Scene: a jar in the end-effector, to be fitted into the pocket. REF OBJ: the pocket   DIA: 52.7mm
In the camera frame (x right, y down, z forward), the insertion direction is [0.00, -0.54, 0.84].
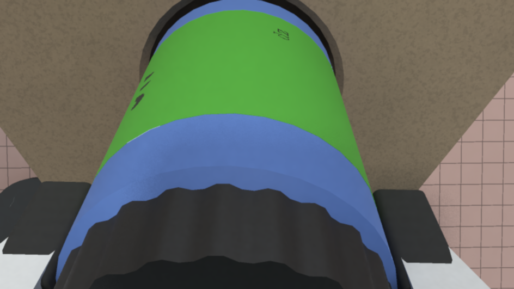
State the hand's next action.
It's lined up and straight, so guide it straight in.
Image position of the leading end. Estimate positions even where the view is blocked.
x=241, y=87
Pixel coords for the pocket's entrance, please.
x=241, y=87
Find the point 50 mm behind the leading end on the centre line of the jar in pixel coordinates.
x=234, y=200
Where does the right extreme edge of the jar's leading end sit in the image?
x=324, y=93
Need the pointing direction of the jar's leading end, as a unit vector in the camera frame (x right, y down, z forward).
[0.00, -0.54, 0.84]
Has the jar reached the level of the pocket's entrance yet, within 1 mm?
yes
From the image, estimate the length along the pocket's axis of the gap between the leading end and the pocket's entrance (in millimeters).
0.2 mm
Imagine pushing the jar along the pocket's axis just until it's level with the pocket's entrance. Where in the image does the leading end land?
x=241, y=87
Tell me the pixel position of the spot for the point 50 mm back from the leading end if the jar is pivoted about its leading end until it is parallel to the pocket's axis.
x=234, y=201
